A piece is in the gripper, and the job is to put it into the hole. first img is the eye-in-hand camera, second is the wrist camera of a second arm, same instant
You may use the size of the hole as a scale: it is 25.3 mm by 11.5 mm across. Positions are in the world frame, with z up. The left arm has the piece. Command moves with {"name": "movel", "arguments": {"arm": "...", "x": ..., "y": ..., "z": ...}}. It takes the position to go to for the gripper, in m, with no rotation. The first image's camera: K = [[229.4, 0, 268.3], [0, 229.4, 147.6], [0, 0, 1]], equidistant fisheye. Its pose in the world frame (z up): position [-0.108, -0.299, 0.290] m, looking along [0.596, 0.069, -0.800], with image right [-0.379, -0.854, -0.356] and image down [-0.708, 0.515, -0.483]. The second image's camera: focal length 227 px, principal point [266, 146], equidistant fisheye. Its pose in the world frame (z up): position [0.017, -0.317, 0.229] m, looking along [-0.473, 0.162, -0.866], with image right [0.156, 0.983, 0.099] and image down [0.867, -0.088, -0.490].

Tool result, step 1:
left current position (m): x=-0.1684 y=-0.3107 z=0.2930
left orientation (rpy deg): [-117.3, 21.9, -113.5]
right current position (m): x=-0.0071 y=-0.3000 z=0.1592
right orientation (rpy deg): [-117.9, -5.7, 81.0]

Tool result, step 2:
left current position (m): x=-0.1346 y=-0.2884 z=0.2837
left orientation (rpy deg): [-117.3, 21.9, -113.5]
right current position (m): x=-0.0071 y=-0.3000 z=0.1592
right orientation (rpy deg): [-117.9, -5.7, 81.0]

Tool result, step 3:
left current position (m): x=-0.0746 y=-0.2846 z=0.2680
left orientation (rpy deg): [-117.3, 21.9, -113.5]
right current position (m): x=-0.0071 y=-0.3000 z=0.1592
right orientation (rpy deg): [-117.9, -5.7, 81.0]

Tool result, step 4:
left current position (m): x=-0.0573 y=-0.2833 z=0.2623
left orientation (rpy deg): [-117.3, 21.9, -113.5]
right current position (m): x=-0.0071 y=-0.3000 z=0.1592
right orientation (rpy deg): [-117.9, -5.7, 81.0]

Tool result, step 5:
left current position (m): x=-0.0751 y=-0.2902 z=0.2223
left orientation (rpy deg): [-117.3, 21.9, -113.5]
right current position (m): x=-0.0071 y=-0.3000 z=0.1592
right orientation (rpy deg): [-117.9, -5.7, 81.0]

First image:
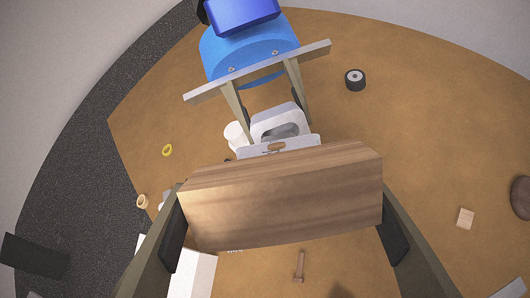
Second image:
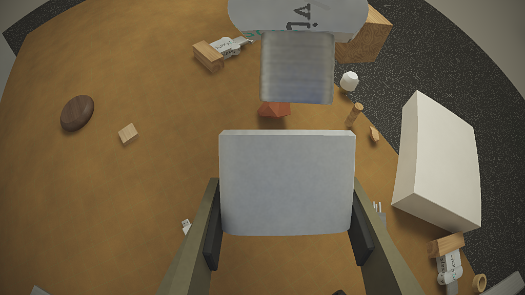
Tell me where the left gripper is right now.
x=-0.0751 y=-0.2902 z=0.2223
